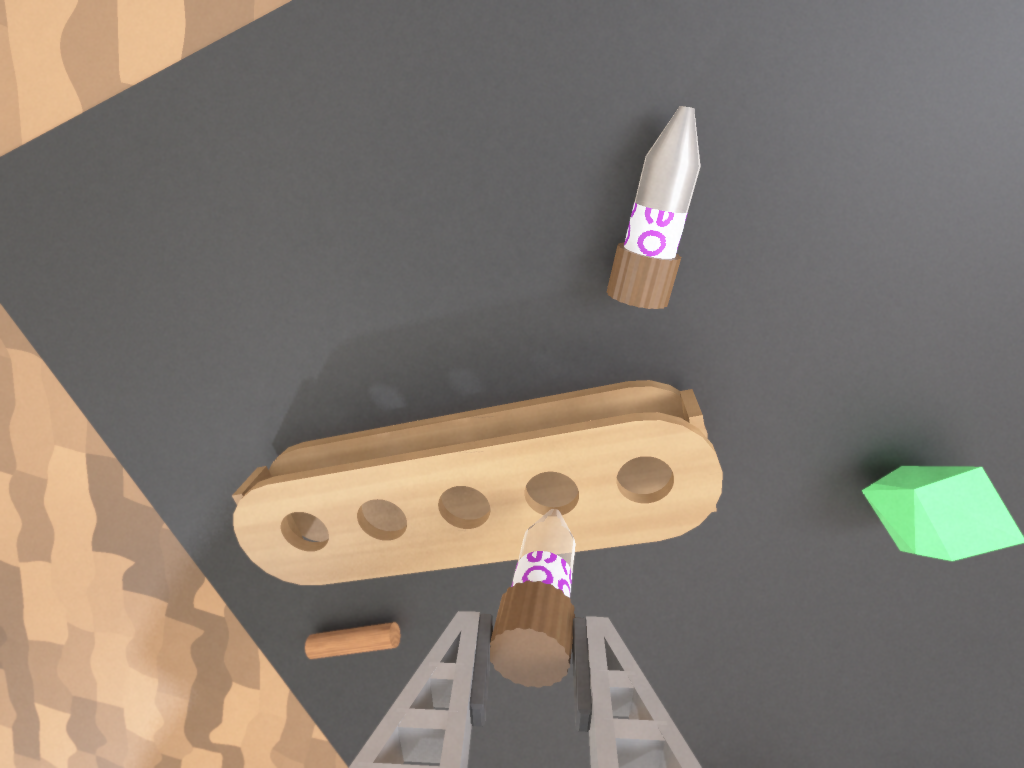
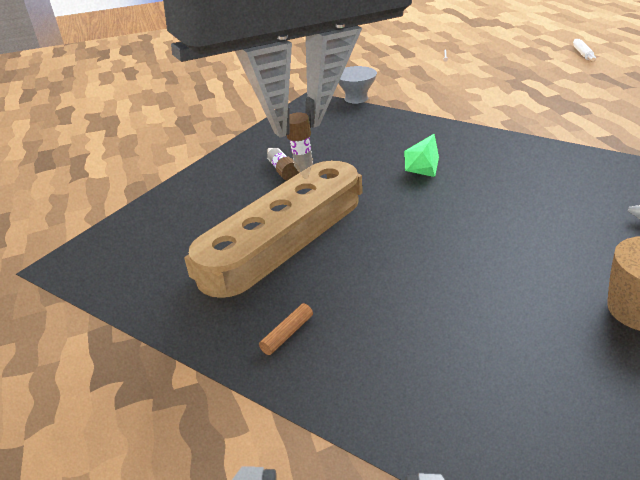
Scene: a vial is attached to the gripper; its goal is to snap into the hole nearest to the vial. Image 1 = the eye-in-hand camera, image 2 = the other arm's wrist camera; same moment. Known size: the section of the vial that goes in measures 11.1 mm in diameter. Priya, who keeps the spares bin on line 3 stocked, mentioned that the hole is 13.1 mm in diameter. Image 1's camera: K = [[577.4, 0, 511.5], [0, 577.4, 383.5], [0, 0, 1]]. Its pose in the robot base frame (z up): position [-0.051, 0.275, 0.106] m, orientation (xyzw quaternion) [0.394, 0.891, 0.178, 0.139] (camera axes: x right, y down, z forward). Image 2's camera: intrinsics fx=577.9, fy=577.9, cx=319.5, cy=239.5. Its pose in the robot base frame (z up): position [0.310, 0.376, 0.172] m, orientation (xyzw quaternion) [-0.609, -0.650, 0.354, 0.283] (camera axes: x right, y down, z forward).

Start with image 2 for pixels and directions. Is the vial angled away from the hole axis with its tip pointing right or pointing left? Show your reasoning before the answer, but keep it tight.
Tip at (305, 177)
30 mm back along its center line: (298, 132)
If it were straight, that would be at (301, 131)
The difference has a component of 3.2 px left
At about 1.77 px/mm, that's 3.2 / 1.77 = 1.8 mm
Its rear end leans asin(1.8 / 30) = 3° that way, so its tip points right
Answer: Right
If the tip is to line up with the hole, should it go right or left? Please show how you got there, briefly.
Tip at (305, 177), hole at (305, 188)
Gap along the axis ≈ 7.3 mm
Pushed straight in, it lands at (306, 188)
Its miss has a component of 1.3 px right
Scale that way ≈ 1.66 px/mm
Offset = 1.3 / 1.66 = 0.8 mm
Answer: Left
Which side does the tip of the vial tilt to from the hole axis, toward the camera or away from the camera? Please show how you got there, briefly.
If it were straight, the vial would be seen about 60° from end-on
It's seen about 58° from end-on
Its rear end leans 60 - 58 = 2° toward the camera, so its tip points away from the camera
Answer: Away
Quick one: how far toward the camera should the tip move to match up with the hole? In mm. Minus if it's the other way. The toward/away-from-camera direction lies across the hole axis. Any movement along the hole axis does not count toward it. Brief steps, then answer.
Image 2: tip at (305, 177), hole at (305, 188)
Image 1: tip at (554, 513), hole at (551, 494)
Let g be the gap along the axis, d the offset away from image 2's camera, and s the offset to the right in image 2
s ≈ 0.8 mm
In image 2 it looks 6.5 mm out along the axis: 0.86 g + 0.51 d = 6.5
In image 1 it looks 4.2 mm out along the axis: 0.59 g - 0.7 d + 0.4 s = 4.2
Solving: g = 7.2 mm, d = 0.6 mm
Answer: 0.6
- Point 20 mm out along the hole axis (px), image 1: (547, 552)
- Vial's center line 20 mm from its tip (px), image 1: (543, 576)
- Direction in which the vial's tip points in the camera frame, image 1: [0.18, -0.42, 0.89]
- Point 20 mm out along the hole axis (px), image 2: (302, 159)
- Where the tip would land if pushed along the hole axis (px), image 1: (555, 494)
